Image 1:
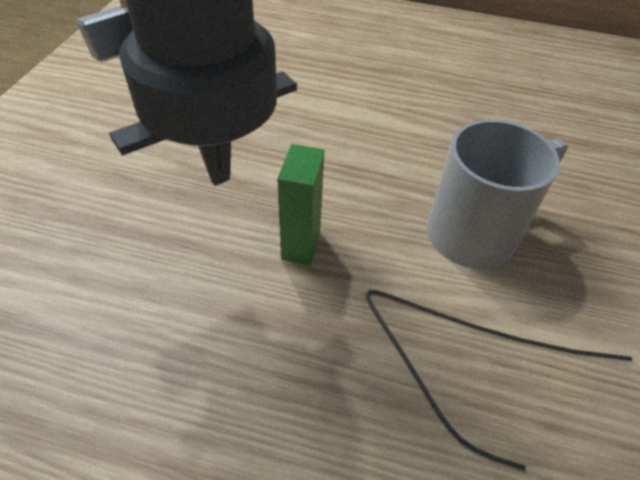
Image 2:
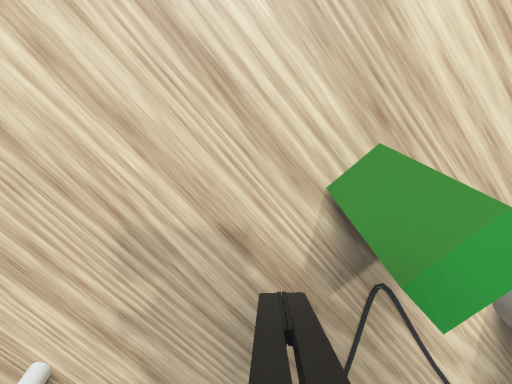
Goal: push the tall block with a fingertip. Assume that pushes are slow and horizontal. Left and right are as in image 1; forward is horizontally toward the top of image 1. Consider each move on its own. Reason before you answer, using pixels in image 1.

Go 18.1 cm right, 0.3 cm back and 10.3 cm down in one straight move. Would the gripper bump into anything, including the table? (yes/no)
Path of the gripper's tip: (221, 181) to (448, 276)
Height above the table: 11.2 cm to 0.9 cm
After 15.3 cm, the body of the gripper hits the mug at (461, 167).
Answer: yes

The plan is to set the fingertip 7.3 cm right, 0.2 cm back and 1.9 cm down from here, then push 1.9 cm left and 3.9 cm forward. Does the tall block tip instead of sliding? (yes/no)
Center of mass: (301, 208)
Path: (325, 205) to (300, 167)
The push is 9.3 cm up, and the edge of the base is 2.4 cm past the center of mass.
Tipping takes table friction over about 0.3, and most tables have more.
Answer: yes
